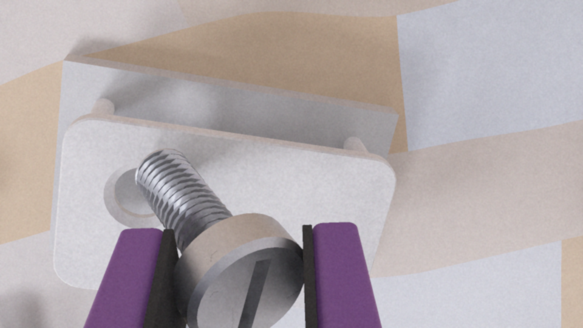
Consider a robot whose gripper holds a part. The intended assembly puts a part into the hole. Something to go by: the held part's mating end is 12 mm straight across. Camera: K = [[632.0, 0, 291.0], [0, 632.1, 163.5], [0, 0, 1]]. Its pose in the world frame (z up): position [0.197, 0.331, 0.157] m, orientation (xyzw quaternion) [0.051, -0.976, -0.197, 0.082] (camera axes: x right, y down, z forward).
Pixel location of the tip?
(160, 171)
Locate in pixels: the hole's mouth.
(142, 196)
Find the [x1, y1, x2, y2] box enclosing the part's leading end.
[134, 147, 186, 194]
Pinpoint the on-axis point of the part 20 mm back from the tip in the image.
(201, 226)
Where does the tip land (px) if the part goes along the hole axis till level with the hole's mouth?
(161, 163)
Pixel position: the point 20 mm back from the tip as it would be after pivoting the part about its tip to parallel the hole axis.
(155, 215)
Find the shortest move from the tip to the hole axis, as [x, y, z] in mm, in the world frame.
[3.8, 8.1, 0.0]
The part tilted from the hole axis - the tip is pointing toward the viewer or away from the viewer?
toward
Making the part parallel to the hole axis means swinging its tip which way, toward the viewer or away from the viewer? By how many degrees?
away, 7°
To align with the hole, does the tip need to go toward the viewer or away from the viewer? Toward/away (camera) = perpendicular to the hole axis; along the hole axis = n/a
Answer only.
away
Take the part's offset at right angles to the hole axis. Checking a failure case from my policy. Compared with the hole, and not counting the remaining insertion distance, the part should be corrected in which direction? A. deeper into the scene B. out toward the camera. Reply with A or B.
A
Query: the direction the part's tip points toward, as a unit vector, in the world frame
[0.42, -0.14, -0.90]
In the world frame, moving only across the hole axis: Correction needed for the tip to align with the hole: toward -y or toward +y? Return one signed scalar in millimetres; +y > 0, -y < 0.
8.1
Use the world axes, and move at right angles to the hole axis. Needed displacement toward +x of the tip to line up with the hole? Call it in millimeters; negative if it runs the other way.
3.8
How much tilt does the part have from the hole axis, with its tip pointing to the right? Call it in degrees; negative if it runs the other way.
-26
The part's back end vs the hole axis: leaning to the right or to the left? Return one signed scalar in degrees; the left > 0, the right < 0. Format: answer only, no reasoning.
-26
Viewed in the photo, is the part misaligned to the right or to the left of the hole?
Right
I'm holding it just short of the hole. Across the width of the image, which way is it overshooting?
To the right.
